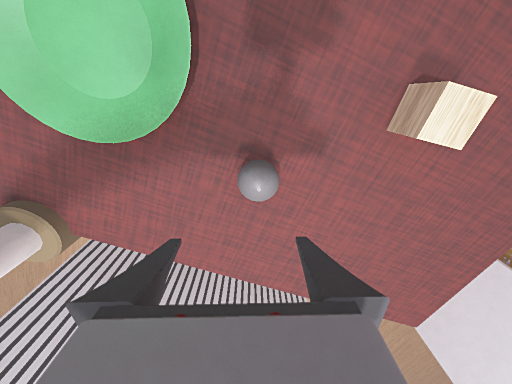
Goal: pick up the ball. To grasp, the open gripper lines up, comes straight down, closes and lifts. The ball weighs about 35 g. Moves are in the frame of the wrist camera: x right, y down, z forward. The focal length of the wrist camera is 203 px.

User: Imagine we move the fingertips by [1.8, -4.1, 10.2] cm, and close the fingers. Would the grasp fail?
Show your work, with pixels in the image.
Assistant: Open fingertips: [230, 183] and [293, 182]
Their height above the table: 2.7 cm
Way in: clear.
The fingers overlap it by 2.1 cm from their tips.
Width at the pads: 4.7 cm
Once gripped, the pads press on it about 10° from head-on.
Weight: about 35 g
Center of mass: [258, 180], 0.2 cm horizontally from the middle of where it's gripped
The pads can hold that.
Answer: No

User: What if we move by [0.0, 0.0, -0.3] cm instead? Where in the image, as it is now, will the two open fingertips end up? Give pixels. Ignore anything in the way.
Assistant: [179, 241] and [296, 239]

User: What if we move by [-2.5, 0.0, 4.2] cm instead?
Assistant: [170, 228] and [256, 227]

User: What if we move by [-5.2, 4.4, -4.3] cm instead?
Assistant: [18, 369] and [191, 366]

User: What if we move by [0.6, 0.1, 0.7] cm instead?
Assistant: [194, 240] and [302, 238]

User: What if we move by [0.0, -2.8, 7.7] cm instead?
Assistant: [209, 194] and [280, 193]

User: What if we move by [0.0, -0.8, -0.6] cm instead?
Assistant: [177, 229] and [297, 227]

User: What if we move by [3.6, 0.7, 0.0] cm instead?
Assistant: [238, 251] and [352, 249]

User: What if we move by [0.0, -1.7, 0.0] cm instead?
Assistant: [181, 212] and [295, 211]
